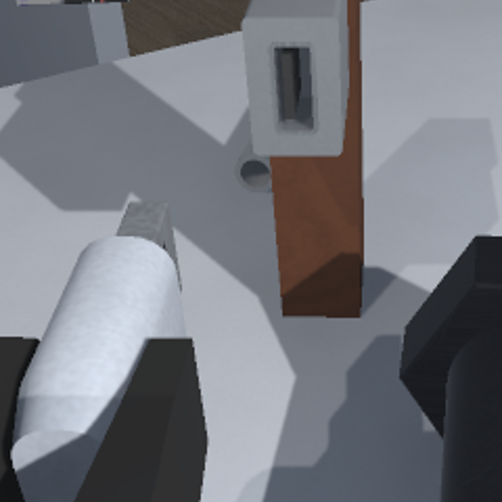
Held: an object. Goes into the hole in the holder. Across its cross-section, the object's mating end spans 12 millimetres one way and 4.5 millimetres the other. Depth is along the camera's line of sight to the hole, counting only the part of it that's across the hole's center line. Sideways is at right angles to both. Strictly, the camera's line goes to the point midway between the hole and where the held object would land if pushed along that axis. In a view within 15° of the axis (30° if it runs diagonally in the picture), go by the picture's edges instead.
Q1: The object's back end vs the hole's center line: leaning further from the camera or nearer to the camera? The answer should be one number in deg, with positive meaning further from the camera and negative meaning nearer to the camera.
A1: -1
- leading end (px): (156, 246)
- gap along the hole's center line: 33.5 mm
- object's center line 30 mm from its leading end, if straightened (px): (85, 427)
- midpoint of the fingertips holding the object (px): (107, 383)
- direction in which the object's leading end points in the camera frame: [-0.01, -0.58, 0.81]
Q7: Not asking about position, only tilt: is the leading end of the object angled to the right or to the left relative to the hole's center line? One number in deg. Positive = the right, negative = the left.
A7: -2
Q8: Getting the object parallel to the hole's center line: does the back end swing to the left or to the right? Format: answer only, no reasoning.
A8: left
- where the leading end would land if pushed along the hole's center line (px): (204, 122)
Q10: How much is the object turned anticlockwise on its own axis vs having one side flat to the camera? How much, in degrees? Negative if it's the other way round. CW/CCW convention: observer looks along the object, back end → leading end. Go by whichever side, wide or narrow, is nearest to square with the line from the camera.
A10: +23
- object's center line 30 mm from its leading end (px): (96, 427)
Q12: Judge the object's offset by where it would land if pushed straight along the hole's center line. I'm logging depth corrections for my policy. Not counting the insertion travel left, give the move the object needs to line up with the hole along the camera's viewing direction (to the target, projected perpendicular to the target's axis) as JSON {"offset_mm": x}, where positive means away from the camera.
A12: {"offset_mm": -9.3}
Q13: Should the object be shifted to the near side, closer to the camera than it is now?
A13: Yes
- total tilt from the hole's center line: 2 degrees
